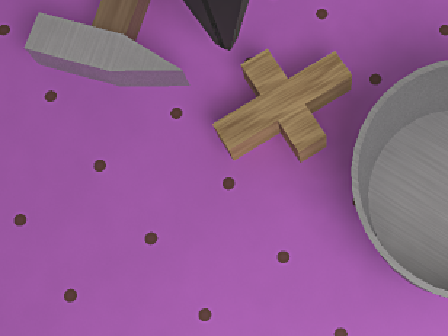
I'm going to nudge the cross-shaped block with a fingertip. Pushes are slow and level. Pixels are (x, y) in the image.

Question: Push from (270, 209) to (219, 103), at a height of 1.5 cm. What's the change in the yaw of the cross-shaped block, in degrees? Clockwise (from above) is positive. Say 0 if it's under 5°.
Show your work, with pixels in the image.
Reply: In the image, it goes mostly up.
The center of mass is at (284, 106).
The push's line passes left of the center of mass.
Pushing up, left of the center of mass, turns it clockwise.
Answer: 42
